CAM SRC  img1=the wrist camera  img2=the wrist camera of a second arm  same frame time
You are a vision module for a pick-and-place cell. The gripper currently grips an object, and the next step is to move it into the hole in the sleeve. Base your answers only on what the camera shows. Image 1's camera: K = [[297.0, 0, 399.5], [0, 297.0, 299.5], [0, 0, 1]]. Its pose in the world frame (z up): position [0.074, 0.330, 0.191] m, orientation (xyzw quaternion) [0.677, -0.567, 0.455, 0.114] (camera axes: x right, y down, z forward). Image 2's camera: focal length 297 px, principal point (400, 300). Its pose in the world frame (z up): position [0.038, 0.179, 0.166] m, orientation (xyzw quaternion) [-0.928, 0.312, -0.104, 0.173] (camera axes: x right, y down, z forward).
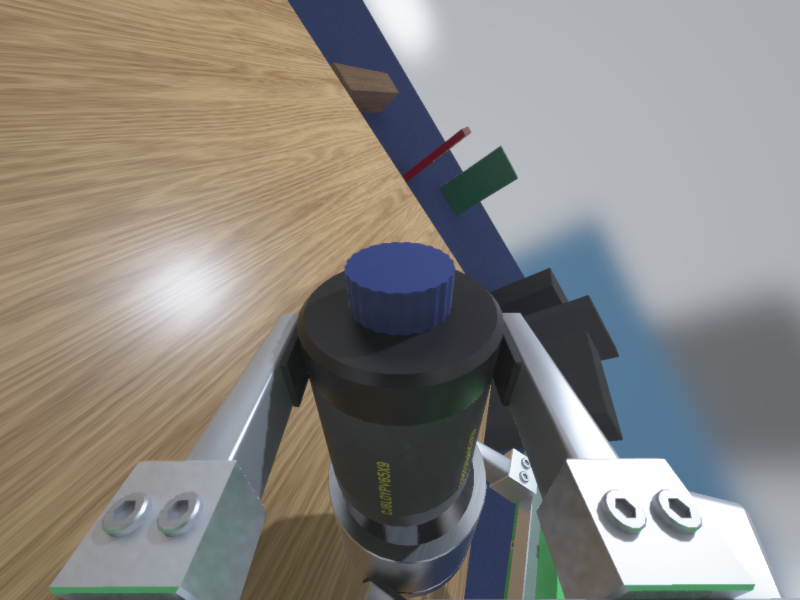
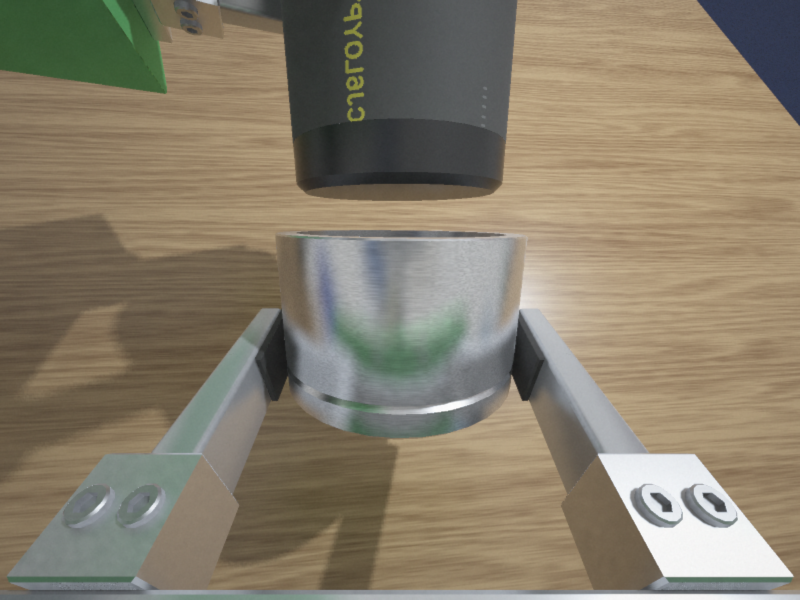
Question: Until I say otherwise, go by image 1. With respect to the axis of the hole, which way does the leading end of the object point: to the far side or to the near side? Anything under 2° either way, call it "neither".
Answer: neither
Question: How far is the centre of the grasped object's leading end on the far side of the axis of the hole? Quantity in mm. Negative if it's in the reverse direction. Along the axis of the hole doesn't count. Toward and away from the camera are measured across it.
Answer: 0.4
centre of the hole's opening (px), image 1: (406, 463)
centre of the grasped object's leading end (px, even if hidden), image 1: (401, 449)
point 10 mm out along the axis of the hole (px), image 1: (406, 451)
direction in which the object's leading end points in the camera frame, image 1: [0.01, 0.83, 0.56]
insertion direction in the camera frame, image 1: [0.01, 0.83, 0.55]
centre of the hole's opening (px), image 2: (401, 232)
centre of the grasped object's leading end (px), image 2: (399, 194)
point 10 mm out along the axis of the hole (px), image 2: (401, 196)
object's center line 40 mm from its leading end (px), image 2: (399, 30)
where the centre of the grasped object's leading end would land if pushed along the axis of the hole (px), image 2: (399, 232)
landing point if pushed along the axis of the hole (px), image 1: (401, 462)
